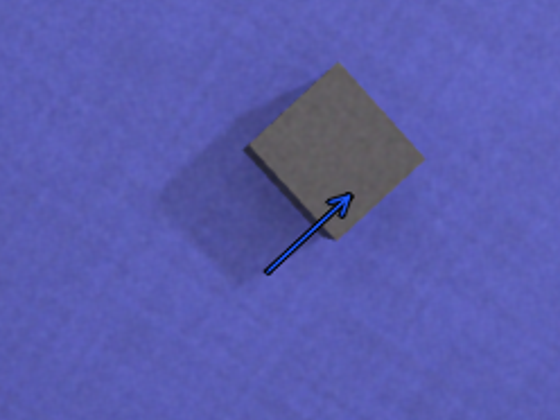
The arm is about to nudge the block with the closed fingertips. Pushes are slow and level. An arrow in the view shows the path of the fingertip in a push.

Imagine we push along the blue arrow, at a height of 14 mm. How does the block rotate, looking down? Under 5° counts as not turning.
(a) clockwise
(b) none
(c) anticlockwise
c
